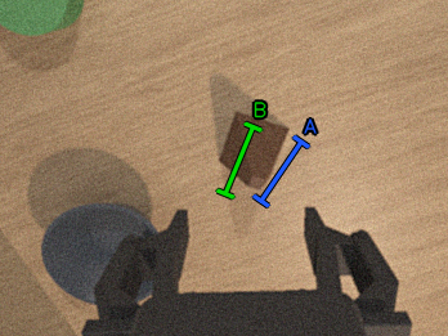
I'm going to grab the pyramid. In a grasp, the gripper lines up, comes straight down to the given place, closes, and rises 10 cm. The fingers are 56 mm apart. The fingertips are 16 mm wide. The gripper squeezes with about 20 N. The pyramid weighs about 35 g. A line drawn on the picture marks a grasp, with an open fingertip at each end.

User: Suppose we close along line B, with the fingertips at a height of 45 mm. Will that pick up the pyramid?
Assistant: Yes.
